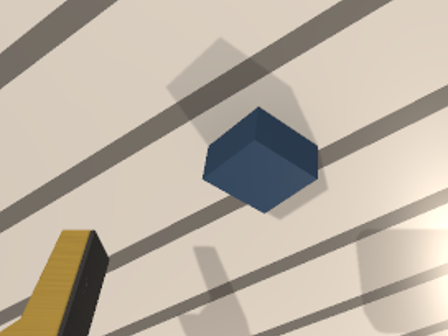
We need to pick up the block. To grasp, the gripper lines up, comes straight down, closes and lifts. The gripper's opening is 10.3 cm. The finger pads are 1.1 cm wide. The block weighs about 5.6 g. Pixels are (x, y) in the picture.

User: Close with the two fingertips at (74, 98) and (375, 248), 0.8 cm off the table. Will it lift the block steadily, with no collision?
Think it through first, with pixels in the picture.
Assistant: Way in: clear.
The fingers overlap it by 0.5 cm from their tips.
Width at the pads: 2.2 cm
Once gripped, the pads press on it head-on.
Weight: about 5.6 g
Center of mass: (261, 162), 0.8 cm horizontally from the middle of where it's gripped
The pads can hold that.
Answer: Yes.
